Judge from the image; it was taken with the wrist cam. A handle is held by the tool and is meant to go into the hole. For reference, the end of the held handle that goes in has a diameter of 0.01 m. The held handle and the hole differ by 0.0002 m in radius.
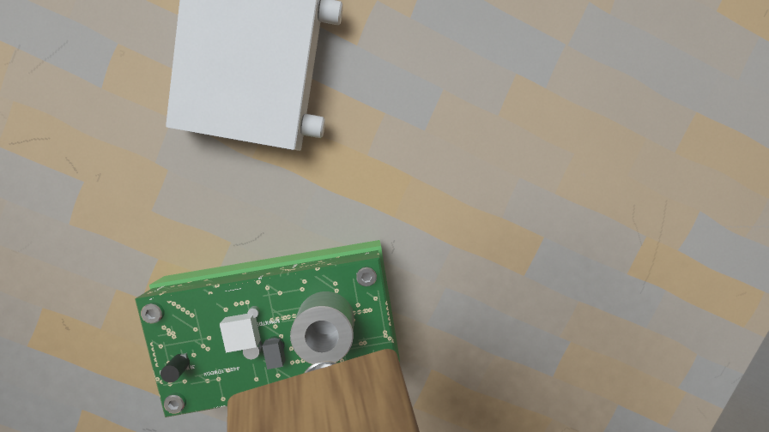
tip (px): x=323, y=375
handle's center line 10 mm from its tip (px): x=328, y=410
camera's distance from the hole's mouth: 13.7 cm
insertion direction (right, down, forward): [-0.05, -0.13, 0.99]
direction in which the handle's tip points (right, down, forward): [-0.24, -0.42, 0.87]
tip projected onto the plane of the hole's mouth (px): x=332, y=324
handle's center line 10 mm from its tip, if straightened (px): x=318, y=399
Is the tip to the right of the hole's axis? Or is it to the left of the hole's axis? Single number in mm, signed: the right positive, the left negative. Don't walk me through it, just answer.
2.5
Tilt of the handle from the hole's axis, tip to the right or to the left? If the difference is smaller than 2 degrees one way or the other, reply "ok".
left
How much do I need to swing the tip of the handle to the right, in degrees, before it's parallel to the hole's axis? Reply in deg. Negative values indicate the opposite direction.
14.6
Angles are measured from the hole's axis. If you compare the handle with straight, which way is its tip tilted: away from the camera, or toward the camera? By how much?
Toward the camera, 15.5 degrees
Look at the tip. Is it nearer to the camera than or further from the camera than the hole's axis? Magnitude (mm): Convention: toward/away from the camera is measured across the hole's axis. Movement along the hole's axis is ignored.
nearer, 4.4 mm
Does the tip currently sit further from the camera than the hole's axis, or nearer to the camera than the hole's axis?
nearer
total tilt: 21.1 degrees
